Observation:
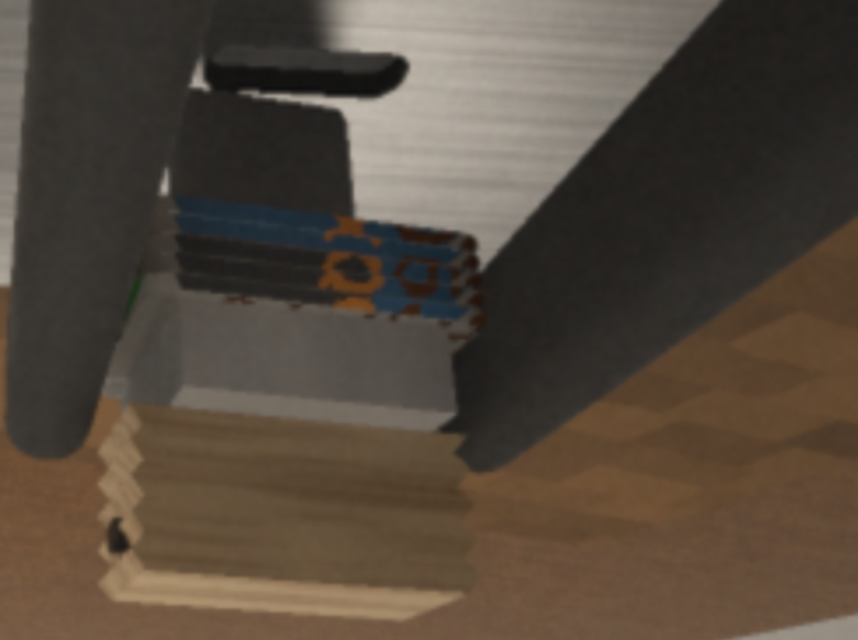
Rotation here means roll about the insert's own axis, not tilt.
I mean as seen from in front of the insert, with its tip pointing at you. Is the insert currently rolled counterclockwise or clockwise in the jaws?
Counterclockwise
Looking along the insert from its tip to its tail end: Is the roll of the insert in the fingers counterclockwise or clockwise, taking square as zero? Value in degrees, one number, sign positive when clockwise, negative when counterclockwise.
-8
